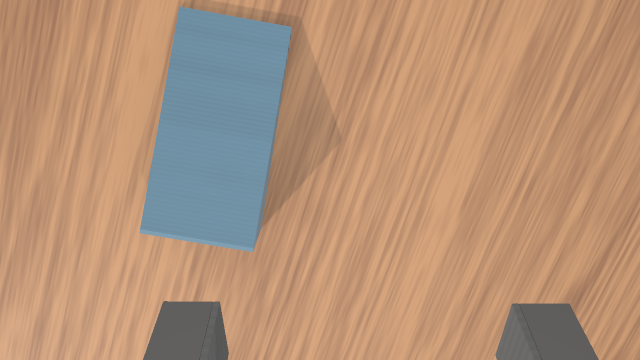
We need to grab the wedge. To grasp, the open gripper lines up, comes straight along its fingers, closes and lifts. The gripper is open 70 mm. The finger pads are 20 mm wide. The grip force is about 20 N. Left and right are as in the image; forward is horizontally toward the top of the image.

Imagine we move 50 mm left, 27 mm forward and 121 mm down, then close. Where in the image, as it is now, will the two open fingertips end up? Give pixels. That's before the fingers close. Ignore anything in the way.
(166, 139) and (313, 139)

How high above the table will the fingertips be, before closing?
10 mm

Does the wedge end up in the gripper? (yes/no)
no

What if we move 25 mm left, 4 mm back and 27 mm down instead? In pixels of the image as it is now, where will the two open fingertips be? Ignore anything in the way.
(160, 291) and (388, 293)

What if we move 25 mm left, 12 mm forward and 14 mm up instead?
(93, 314) and (413, 316)

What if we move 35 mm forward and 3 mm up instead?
(215, 199) and (521, 200)
